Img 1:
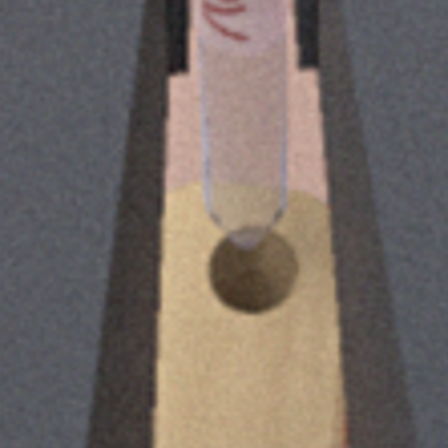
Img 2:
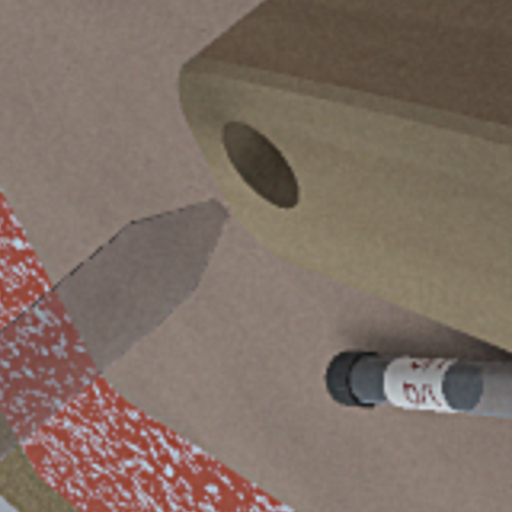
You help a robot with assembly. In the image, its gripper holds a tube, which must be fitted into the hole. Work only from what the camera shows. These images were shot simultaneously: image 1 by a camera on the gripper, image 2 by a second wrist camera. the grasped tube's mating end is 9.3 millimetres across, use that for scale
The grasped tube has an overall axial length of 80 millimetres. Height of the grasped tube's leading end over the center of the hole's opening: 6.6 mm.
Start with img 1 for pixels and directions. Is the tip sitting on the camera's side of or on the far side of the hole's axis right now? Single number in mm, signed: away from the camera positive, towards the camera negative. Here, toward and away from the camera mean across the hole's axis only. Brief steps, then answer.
Img 1: tip at (247, 239), hole at (252, 269)
Img 2: tip at (219, 209), hole at (260, 165)
Let g be the gap along the axis, d the offset away from img 1's camera, and s the offset to the right in img 1
s ≈ -0.6 mm
In img 1 it looks 3.0 mm out along the axis: 0.5 g + 0.87 d = 3.0
In img 2 it looks 5.9 mm out along the axis: 0.9 g + 0.4 d - 0.18 s = 5.9
Solving: g = 6.6 mm, d = -0.3 mm
Final answer: -0.3

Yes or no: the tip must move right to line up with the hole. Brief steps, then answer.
Tip at (247, 239), hole at (252, 269)
Gap along the axis ≈ 6.6 mm
Pushed straight in, it lands at (247, 271)
Its miss has a component of 5.2 px left
Scale that way ≈ 8.47 px/mm
Offset = 5.2 / 8.47 = 0.6 mm
Final answer: yes

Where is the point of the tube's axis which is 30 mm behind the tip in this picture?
(243, 74)

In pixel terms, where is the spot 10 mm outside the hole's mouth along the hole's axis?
(251, 219)

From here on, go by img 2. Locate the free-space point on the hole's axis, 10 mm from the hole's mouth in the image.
(191, 223)

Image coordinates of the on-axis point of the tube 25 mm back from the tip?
(34, 366)

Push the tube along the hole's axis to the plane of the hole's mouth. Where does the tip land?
(265, 170)
